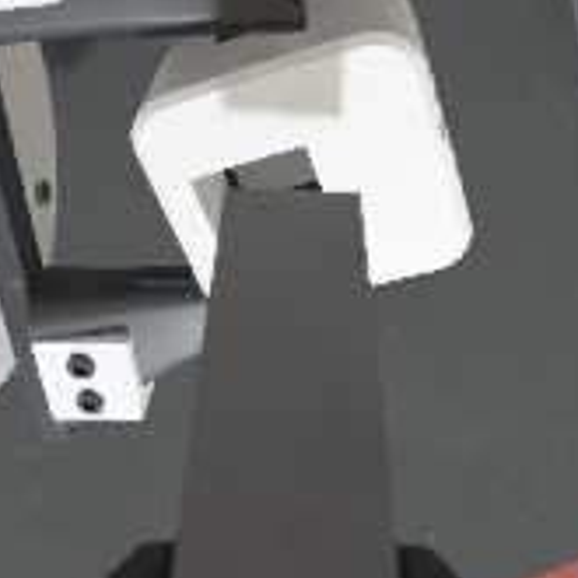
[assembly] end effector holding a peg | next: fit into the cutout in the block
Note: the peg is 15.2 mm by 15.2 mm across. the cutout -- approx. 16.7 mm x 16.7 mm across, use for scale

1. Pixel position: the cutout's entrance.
x=267, y=213

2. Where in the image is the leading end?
x=291, y=247

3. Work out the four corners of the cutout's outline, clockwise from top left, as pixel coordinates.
x=188, y=180, x=305, y=144, x=344, y=247, x=233, y=277

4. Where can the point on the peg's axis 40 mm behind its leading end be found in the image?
x=286, y=498

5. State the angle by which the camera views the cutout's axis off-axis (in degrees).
29.3°

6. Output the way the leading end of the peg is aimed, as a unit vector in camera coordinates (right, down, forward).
[0.01, -0.72, 0.69]

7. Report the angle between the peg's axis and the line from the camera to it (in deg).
31.1°

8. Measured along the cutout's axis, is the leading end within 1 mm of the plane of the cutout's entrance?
No

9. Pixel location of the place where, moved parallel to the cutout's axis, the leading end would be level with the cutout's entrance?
x=298, y=172

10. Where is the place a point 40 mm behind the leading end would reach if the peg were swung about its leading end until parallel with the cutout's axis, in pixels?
x=269, y=497

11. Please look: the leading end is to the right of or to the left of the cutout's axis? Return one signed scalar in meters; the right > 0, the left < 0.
+0.0034

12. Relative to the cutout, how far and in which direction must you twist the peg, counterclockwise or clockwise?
Twist it 20.2° counterclockwise.

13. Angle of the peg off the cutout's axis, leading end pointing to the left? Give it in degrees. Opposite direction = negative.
+2.0

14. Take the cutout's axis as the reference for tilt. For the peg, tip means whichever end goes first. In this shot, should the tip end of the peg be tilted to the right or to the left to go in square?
It should be tilted to the right.

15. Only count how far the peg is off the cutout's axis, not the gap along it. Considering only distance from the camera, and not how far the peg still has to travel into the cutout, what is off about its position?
It is too close to the camera

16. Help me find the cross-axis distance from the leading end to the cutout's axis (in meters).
0.0076 m
